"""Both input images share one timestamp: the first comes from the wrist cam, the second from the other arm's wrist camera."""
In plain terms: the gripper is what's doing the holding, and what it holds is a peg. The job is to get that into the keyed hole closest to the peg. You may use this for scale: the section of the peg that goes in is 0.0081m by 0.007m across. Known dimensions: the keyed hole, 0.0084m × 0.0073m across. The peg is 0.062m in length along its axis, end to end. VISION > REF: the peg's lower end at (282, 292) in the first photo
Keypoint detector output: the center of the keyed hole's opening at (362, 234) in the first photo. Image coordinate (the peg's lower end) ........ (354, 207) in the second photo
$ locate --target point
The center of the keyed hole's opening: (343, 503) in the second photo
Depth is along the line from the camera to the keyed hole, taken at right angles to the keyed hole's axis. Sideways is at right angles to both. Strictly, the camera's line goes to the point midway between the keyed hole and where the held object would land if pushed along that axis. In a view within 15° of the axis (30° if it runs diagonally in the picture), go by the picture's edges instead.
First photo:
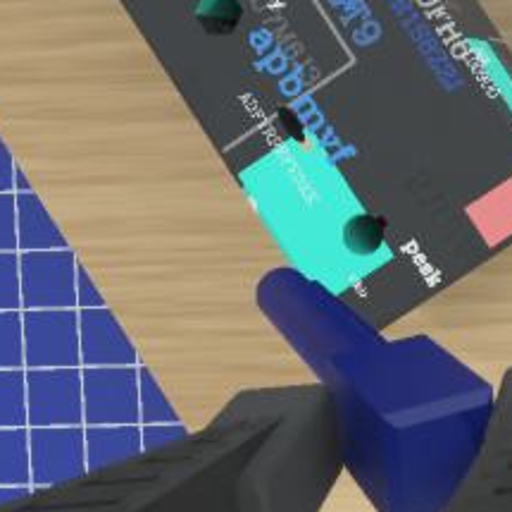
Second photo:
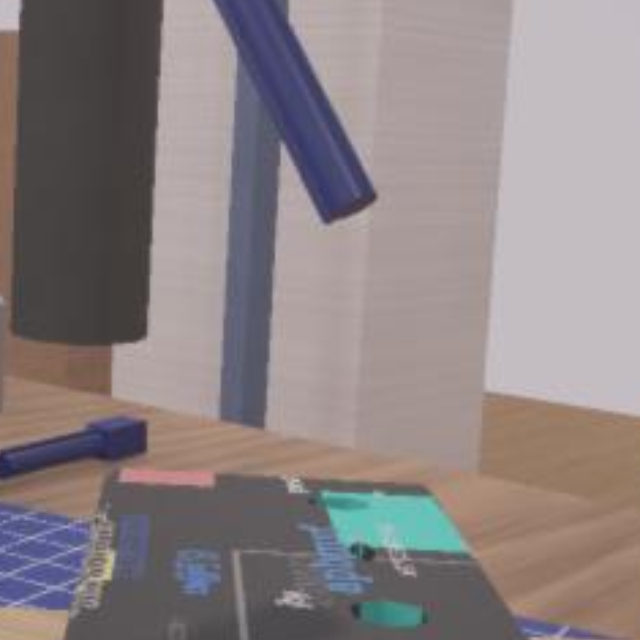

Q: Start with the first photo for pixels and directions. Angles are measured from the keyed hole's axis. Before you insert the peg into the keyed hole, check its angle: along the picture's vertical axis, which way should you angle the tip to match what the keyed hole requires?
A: Down

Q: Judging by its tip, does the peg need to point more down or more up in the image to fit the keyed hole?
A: down

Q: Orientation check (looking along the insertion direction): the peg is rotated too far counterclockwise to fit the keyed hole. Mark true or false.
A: False

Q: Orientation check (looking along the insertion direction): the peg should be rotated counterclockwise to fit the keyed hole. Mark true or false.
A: True

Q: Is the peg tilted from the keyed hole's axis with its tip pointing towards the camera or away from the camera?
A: Away

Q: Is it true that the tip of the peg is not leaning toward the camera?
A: Yes
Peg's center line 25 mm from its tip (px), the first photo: (330, 342)
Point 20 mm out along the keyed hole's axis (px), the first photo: (321, 254)
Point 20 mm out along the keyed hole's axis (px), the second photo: (352, 358)
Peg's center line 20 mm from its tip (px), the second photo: (291, 81)
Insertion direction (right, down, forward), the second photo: [-0.04, 0.99, 0.13]
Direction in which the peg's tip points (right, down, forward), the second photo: [0.39, 0.88, -0.26]
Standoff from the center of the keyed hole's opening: 40 mm
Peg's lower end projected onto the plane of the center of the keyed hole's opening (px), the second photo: (336, 498)
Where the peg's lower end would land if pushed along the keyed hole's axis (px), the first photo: (374, 245)
